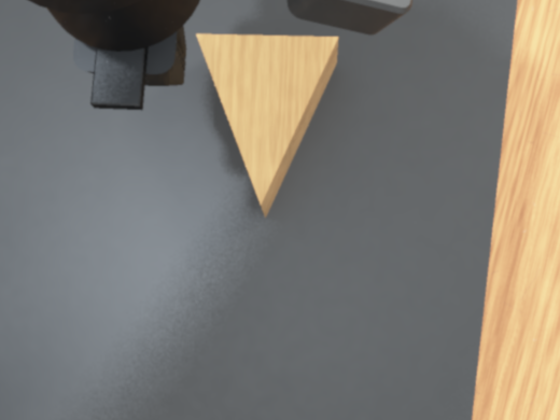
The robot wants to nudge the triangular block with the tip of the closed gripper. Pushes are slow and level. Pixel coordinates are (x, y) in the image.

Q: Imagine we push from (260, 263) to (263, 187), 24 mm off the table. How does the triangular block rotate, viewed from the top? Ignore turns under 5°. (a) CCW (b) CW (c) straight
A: c
